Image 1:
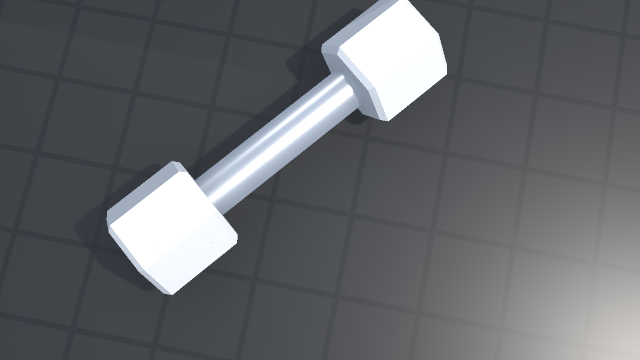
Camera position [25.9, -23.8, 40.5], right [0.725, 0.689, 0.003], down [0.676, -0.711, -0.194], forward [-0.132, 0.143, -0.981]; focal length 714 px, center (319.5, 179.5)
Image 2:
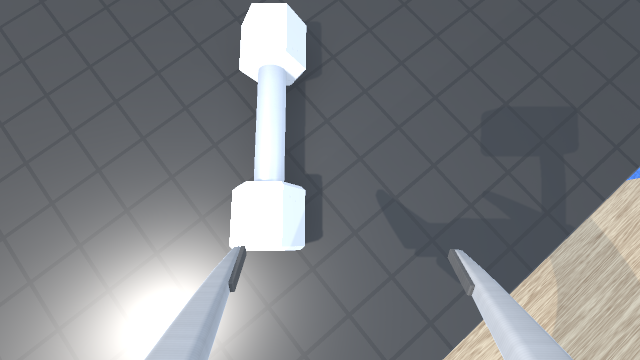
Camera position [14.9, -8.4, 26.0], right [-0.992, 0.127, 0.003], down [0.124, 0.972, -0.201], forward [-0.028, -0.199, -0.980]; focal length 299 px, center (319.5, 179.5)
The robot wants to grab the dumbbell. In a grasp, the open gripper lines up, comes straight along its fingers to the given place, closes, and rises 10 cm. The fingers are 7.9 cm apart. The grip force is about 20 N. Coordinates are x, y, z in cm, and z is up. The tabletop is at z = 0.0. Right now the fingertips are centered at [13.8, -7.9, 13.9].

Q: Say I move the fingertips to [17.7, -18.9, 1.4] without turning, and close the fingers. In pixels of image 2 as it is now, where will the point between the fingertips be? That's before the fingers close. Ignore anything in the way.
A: [272, 123]

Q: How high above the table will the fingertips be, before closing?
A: 1.4 cm

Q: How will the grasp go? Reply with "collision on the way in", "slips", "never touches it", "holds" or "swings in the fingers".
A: holds
